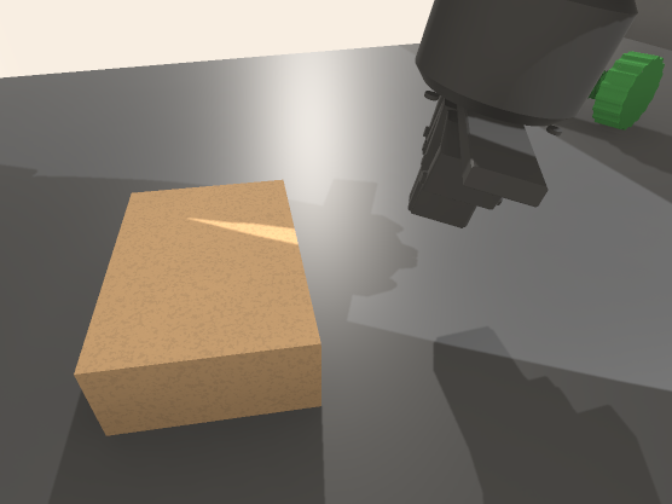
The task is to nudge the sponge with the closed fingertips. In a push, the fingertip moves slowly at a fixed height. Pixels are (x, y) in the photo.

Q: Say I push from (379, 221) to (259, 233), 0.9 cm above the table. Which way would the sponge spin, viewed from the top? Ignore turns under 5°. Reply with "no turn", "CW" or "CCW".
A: CCW

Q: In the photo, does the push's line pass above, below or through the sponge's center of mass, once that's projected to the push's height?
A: Above it

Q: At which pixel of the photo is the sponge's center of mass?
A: (211, 283)

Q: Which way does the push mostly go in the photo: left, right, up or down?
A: left
